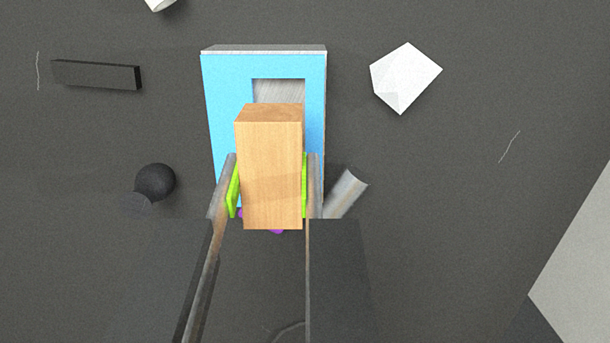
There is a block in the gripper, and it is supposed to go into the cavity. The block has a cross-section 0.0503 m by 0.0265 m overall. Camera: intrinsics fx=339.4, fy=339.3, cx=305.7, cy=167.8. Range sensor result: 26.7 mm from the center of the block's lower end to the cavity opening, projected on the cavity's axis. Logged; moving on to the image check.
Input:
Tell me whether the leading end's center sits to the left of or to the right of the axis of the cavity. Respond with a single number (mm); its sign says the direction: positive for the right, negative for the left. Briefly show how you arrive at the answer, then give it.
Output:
Leading end at (276, 152), cavity at (279, 125)
Gap along the axis ≈ 26.7 mm
Pushed straight in, it lands at (280, 133)
Its miss has a component of 2.1 px to the right
Scale that way ≈ 1.77 px/mm
Offset = 2.1 / 1.77 = 1.2 mm
Answer: +1.2
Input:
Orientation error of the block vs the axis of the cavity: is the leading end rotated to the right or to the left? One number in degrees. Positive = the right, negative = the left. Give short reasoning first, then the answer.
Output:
Leading end at (276, 152)
30 mm back along its center line: (270, 179)
If it were straight, that would be at (270, 180)
The difference has a component of 0.1 px to the right
At about 2.4 px/mm, that's 0.1 / 2.4 = 0.0 mm
Its rear end leans asin(0.0 / 30) = 0° that way
Answer: 0
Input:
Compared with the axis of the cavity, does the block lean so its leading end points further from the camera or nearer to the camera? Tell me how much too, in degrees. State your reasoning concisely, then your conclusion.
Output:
If it were straight, the block would be seen about 24° from end-on
It's seen about 23° from end-on
Its rear end leans 24 - 23 = 1° nearer to the camera, so its leading end points further from the camera
Answer: 1° further
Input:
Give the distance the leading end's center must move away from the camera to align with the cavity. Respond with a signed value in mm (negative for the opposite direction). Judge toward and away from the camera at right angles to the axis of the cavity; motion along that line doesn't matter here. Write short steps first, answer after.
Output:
Leading end at (276, 152), cavity at (279, 125)
Gap along the axis ≈ 26.7 mm
Pushed straight in, it lands at (280, 133)
Its miss has a component of 8.0 px further from the camera
Scale that way ≈ 1.67 px/mm
Offset = 8.0 / 1.67 = 4.8 mm
Answer: -4.8
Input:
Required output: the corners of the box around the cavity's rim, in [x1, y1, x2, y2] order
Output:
[250, 77, 305, 167]
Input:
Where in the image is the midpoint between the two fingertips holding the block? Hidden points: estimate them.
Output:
(273, 161)
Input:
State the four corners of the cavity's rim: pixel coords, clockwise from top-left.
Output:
(250, 77), (305, 78), (305, 167), (257, 167)
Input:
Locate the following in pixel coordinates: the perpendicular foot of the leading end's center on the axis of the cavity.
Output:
(275, 142)
